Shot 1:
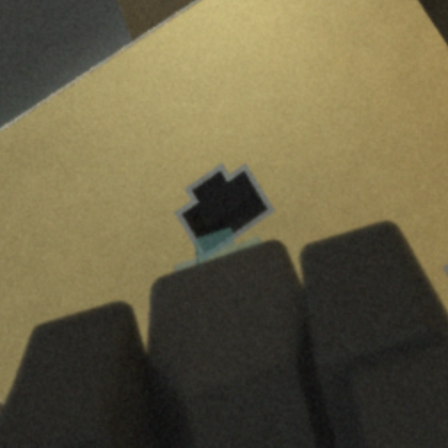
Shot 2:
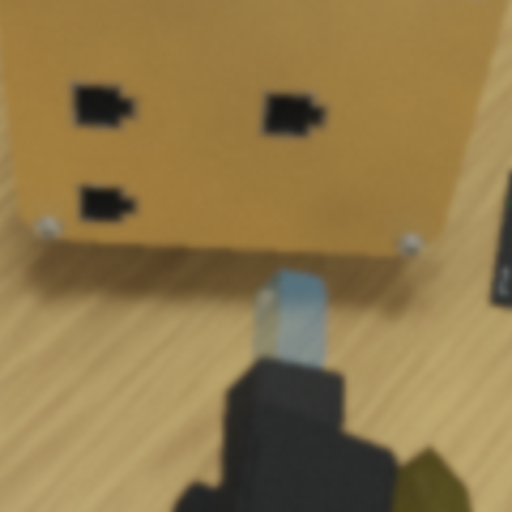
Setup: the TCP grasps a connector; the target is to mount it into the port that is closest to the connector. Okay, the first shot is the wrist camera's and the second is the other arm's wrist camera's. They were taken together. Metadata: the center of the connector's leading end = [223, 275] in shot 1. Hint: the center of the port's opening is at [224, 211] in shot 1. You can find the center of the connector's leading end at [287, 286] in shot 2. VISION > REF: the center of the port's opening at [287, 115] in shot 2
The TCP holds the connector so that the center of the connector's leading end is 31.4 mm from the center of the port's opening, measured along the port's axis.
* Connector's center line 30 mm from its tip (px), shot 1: [242, 379]
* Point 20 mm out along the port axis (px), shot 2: [287, 221]
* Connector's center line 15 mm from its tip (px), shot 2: [284, 380]
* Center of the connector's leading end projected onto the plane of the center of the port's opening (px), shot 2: [287, 115]
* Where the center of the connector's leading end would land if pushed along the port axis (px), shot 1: [224, 211]
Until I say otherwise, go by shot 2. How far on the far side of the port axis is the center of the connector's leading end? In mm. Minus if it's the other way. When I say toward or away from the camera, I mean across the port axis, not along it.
0.0
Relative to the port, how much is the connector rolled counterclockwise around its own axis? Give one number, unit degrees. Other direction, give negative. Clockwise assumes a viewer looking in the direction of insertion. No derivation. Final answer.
-17
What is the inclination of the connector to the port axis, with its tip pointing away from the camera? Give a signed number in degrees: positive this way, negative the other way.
-3
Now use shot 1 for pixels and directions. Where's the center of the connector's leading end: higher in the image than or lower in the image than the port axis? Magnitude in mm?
0.0 mm
